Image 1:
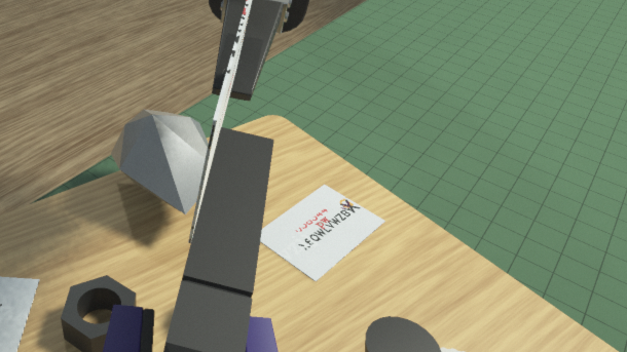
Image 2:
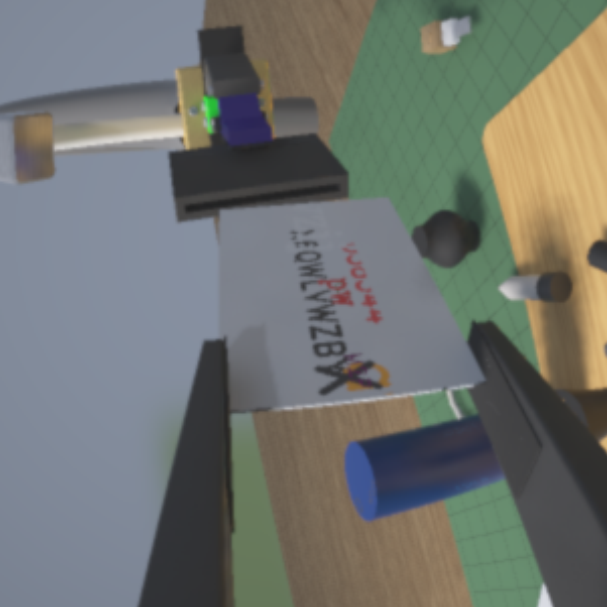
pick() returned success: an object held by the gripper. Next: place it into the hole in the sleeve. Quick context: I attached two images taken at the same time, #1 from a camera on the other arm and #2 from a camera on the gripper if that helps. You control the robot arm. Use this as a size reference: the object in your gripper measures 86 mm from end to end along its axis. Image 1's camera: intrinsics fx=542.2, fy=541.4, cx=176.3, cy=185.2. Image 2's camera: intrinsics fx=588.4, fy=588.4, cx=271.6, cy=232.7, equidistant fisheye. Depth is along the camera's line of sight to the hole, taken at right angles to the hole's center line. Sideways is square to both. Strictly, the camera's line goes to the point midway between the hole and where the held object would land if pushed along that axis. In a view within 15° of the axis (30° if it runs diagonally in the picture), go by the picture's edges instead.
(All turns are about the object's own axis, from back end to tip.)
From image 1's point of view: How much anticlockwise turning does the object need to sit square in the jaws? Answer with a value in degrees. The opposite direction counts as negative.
3
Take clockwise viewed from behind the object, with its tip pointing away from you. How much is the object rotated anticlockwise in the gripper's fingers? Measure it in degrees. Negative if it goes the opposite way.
3
